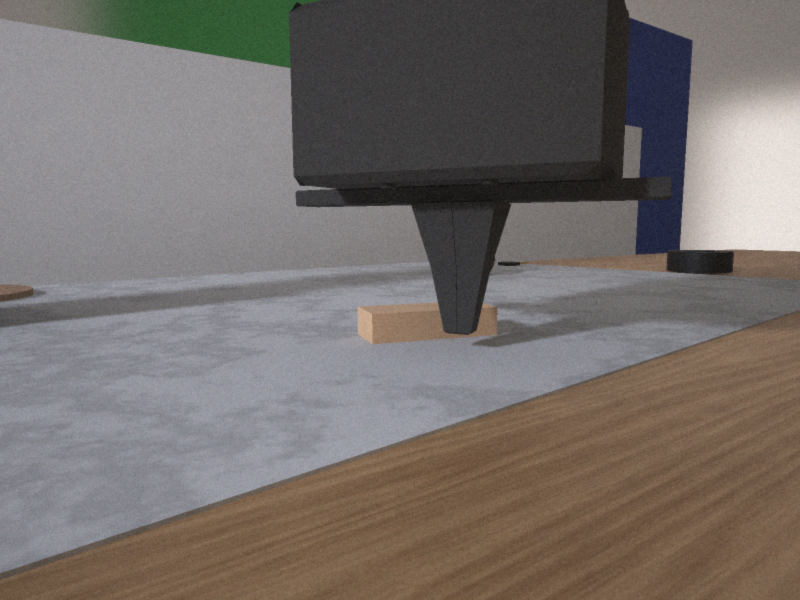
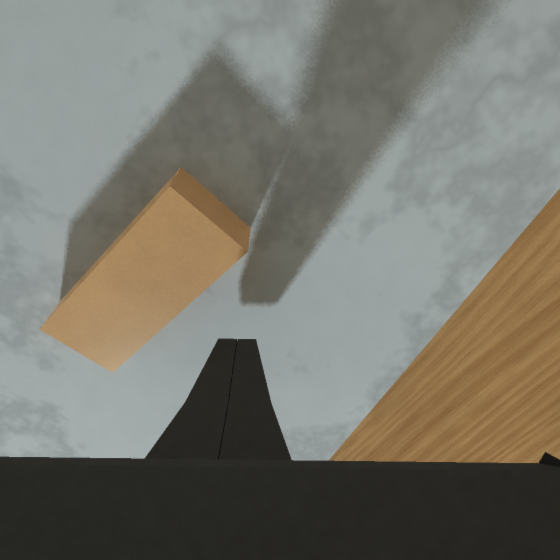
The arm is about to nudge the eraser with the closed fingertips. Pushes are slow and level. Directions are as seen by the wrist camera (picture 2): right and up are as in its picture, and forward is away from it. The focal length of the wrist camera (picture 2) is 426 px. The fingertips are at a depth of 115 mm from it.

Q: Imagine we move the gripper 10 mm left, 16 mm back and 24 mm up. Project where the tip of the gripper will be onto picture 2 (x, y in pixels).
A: (186, 254)

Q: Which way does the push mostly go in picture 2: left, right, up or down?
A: up

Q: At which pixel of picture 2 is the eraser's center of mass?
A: (143, 279)

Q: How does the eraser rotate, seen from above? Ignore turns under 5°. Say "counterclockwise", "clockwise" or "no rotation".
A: counterclockwise

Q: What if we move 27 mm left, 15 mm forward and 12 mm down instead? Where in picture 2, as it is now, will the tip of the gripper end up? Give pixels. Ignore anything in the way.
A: (155, 377)

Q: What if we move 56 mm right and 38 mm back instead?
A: (528, 379)

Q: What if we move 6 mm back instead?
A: (235, 350)
